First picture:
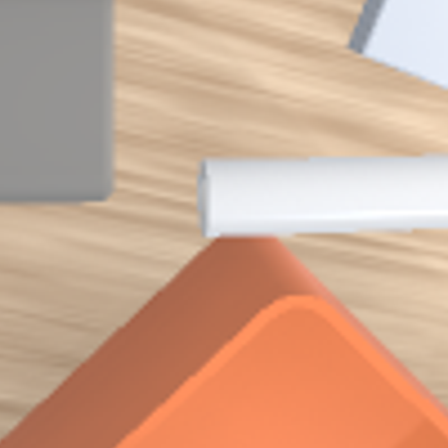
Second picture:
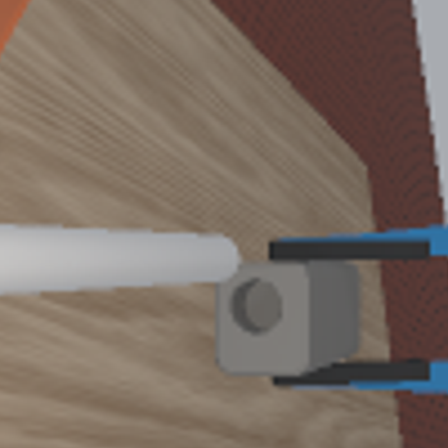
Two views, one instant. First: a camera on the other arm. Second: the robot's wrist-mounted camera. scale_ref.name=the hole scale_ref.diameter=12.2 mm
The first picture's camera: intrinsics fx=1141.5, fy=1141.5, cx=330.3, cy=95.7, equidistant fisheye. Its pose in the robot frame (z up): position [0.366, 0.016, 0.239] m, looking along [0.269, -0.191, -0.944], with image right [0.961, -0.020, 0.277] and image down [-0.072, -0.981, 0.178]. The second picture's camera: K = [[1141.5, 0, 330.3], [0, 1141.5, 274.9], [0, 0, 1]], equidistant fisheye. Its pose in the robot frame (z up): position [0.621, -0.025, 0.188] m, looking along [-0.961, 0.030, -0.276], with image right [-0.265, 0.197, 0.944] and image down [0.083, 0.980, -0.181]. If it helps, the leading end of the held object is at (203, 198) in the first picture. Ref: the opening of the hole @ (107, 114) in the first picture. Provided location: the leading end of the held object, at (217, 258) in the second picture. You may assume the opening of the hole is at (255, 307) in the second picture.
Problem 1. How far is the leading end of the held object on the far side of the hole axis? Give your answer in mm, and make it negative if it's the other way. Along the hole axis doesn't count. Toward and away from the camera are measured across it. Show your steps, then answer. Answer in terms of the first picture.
The first picture: tip at (203, 198), hole at (107, 114)
The second picture: tip at (217, 258), hole at (255, 307)
Let g be the gap along the axis, d the offset away from the first picture's camera, and s the offset downward in the first picture
s ≈ 10.9 mm
In the first picture it looks 12.4 mm out along the axis: 1.0 g - 0.07 d = 12.4
In the second picture it looks 6.7 mm out along the axis: 0.32 g + 0.93 d - 0.18 s = 6.7
Solving: g = 12.7 mm, d = 4.9 mm
So: 4.9
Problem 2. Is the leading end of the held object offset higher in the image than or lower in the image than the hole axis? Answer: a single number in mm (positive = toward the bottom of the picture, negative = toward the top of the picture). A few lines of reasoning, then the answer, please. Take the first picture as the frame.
Tip at (203, 198), hole at (107, 114)
Gap along the axis ≈ 12.7 mm
Pushed straight in, it lands at (106, 200)
Its miss has a component of 85.4 px toward the bottom of the picture
Scale that way ≈ 7.84 px/mm
Offset = 85.4 / 7.84 = 10.9 mm
So: 10.9
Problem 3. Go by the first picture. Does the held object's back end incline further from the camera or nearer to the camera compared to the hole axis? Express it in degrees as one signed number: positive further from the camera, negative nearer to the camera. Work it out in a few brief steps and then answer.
Tip at (203, 198)
30 mm back along its center line: (419, 192)
If it were straight, that would be at (419, 191)
The difference has a component of 0.2 px nearer to the camera
At about 2.42 px/mm, that's 0.2 / 2.42 = 0.1 mm
Its back end leans asin(0.1 / 30) = 0° that way
So: 0
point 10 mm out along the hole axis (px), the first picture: (186, 114)
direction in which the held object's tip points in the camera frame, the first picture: [-0.97, 0.00, -0.26]
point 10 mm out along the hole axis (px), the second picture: (240, 309)
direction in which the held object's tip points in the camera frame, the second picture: [0.25, -0.02, 0.97]
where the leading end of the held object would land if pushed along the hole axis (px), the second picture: (236, 258)
